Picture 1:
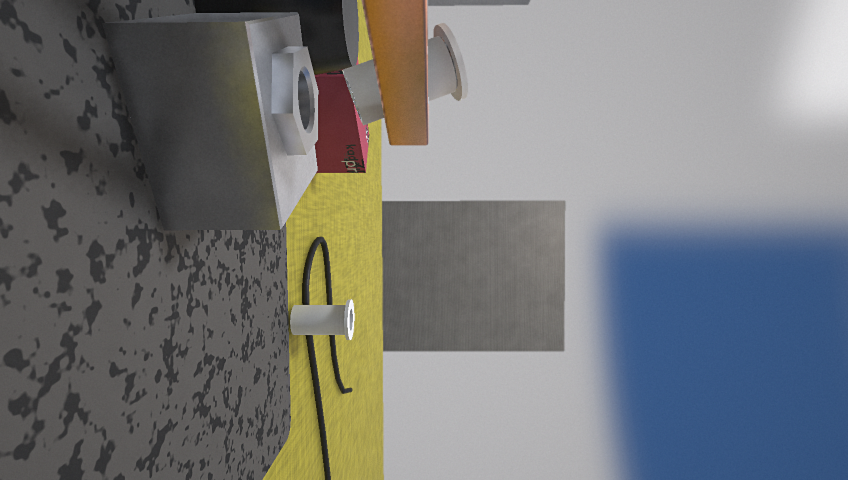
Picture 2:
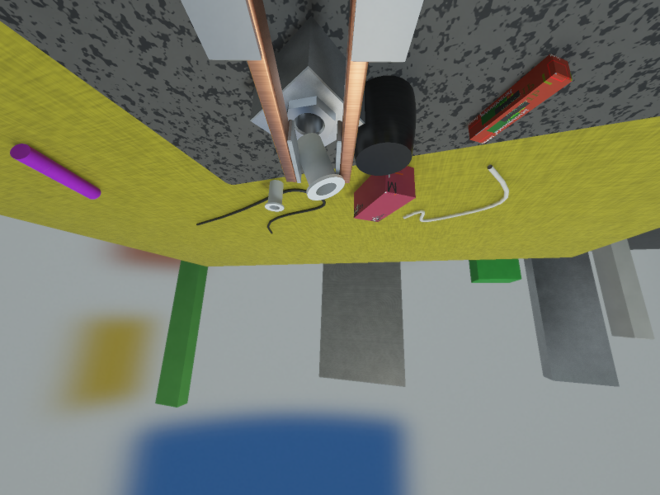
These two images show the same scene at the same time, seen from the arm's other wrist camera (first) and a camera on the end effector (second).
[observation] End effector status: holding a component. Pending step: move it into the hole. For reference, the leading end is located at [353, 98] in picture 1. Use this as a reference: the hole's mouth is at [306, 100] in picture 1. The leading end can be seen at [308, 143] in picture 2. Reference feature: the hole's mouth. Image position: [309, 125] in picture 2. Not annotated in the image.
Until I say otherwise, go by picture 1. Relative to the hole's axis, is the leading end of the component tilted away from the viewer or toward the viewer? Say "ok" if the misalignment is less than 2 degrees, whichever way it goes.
Toward

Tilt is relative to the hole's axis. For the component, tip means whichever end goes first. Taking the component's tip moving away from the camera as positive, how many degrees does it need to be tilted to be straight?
11°

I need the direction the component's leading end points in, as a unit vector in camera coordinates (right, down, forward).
[-0.93, 0.36, -0.08]

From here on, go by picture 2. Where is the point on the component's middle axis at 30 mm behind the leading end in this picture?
[324, 183]

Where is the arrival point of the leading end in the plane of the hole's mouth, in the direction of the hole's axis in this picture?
[309, 123]

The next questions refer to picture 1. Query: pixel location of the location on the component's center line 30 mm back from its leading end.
[441, 66]

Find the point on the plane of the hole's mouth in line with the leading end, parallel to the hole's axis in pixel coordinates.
[305, 98]

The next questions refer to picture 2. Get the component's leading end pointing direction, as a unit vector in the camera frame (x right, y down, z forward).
[-0.34, -0.91, 0.23]

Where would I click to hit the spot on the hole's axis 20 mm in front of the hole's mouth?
[307, 152]

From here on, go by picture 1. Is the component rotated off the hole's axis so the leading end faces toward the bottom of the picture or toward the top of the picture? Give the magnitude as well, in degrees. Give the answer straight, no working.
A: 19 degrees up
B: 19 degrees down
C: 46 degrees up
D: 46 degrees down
B

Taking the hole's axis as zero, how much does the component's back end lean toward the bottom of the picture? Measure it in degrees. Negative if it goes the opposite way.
-19

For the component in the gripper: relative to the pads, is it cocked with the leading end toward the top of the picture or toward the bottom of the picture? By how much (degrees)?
Down, 22 degrees

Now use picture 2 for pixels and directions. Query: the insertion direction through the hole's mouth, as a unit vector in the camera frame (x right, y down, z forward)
[0.03, -0.97, 0.24]

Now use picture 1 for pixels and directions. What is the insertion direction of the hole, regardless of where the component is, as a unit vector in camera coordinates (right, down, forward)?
[-1.00, 0.00, 0.01]
